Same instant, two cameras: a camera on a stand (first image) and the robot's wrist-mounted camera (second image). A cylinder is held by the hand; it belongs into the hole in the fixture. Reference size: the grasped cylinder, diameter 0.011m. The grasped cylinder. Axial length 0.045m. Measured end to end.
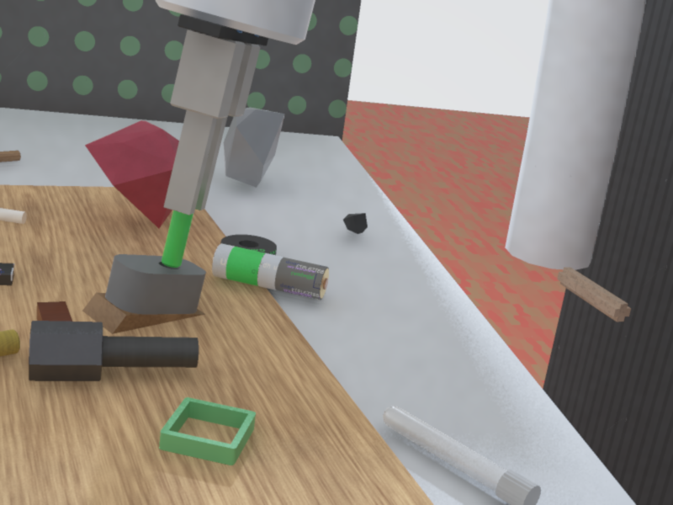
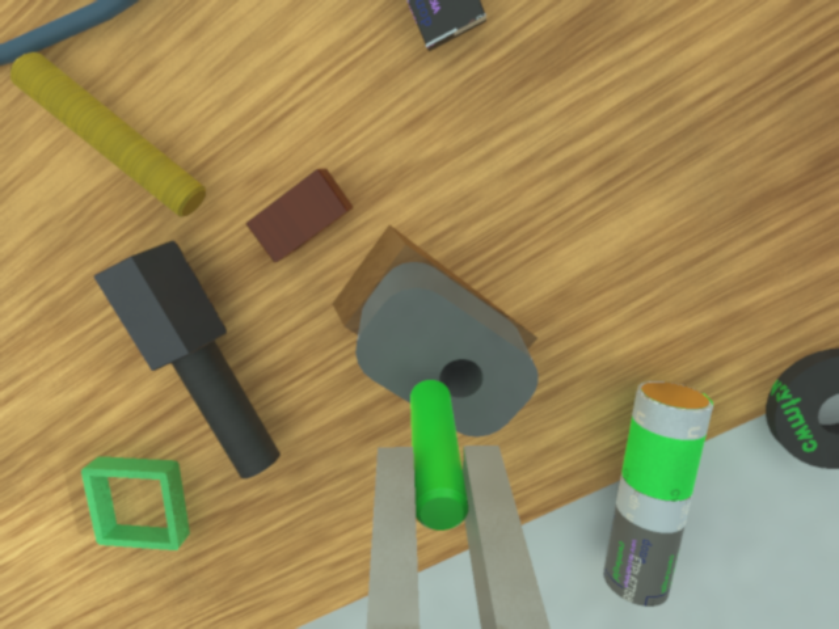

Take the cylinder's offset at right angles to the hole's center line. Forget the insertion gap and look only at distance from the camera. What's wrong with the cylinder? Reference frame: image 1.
Too close to the camera.
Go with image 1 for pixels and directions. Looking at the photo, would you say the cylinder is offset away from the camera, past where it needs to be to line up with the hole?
No
